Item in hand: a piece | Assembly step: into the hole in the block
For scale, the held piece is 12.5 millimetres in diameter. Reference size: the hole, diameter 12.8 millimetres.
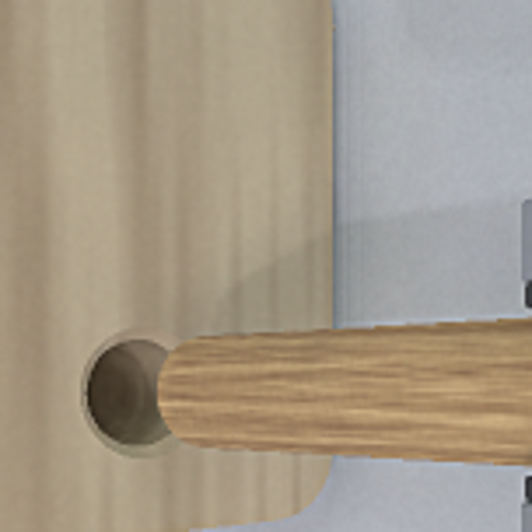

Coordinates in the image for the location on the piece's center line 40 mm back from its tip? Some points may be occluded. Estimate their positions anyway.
(470, 392)
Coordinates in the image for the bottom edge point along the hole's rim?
(146, 446)
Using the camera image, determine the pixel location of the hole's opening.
(146, 392)
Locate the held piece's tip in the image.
(204, 392)
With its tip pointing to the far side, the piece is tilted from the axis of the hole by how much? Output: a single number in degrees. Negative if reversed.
0
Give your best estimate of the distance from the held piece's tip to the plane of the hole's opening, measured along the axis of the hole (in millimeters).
12 mm
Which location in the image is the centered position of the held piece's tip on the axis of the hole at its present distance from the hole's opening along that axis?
(203, 393)
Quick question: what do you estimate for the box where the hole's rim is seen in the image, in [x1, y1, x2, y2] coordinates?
[93, 339, 194, 446]
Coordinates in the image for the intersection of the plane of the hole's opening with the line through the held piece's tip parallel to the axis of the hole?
(147, 391)
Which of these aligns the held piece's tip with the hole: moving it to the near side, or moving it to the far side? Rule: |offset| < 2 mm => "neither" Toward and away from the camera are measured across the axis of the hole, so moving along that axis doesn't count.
neither
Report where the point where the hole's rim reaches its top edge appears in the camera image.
(146, 338)
